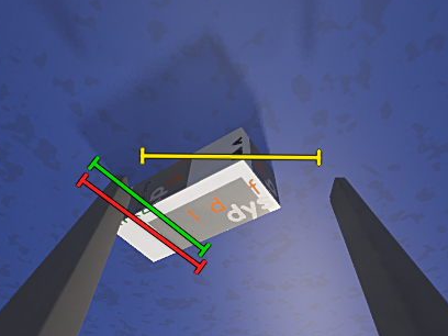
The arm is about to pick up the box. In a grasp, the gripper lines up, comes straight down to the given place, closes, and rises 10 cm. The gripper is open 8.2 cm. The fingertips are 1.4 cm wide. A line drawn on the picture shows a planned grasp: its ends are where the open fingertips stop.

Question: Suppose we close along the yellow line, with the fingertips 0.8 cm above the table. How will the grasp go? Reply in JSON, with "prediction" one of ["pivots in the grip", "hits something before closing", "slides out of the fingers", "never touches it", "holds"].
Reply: {"prediction": "slides out of the fingers"}
